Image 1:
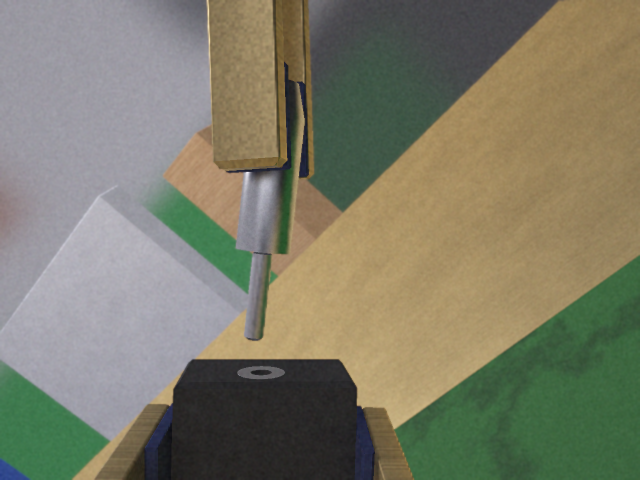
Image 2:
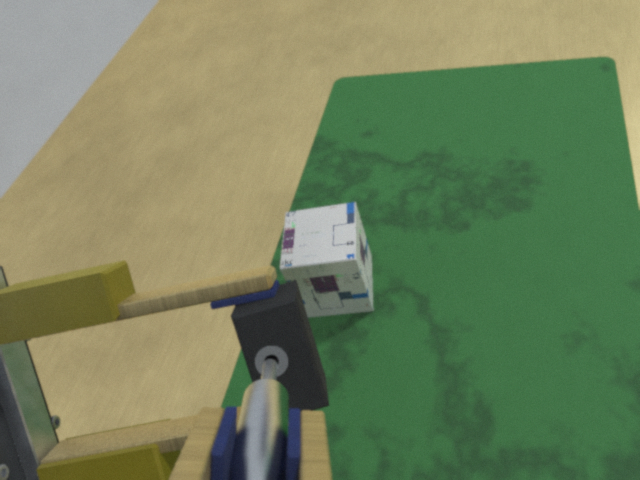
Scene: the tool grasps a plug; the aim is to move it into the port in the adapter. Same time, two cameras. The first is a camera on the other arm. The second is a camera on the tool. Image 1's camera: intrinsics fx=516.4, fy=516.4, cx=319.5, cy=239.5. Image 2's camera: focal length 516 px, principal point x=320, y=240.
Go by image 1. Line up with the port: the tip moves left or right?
right
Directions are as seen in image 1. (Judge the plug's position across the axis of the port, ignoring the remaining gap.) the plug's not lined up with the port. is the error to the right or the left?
to the left
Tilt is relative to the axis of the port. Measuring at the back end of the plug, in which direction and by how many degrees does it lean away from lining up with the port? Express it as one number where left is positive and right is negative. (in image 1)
-5°
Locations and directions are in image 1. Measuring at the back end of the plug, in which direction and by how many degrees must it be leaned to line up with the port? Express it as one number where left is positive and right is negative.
+5°
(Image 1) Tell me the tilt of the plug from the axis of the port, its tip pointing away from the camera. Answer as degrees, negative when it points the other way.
1
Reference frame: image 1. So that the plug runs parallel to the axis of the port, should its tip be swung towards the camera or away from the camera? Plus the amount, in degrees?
towards, 1°
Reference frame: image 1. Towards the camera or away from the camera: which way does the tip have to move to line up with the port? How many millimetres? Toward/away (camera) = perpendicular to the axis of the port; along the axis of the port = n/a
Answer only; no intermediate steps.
towards, 1 mm
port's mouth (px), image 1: x=261, y=372
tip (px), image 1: x=253, y=339
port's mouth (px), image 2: x=271, y=361
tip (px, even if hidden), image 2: x=270, y=364
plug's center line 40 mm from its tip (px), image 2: x=259, y=458
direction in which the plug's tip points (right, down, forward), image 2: [-0.04, -0.23, 0.97]
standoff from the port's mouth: 7 mm
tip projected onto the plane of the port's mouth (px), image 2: x=271, y=355
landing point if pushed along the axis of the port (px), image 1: x=252, y=371
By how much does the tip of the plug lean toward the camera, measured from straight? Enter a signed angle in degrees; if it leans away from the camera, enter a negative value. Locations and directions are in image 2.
5°
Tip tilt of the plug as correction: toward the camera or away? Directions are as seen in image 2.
As correction, the tip should be tilted 5° away from the camera.
